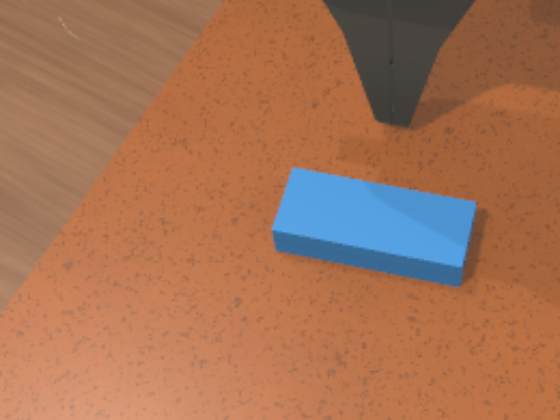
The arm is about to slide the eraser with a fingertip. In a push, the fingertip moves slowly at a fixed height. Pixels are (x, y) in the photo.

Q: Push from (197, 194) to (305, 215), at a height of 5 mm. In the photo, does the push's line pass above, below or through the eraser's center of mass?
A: Through it

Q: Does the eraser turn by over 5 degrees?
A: No.
